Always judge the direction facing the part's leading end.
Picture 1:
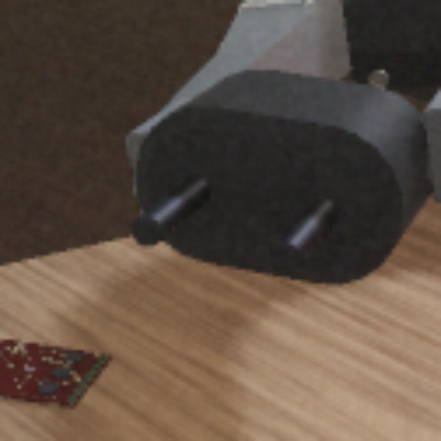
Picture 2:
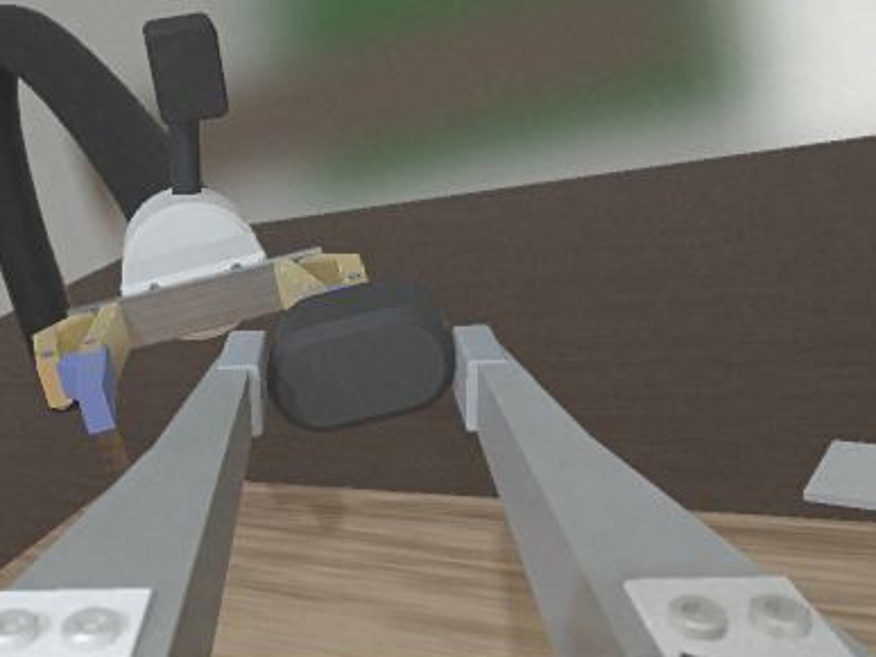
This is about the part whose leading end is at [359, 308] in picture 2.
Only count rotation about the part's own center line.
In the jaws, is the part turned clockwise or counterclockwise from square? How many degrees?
14° clockwise
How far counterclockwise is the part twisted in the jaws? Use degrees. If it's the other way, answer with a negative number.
-14
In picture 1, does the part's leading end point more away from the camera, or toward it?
toward
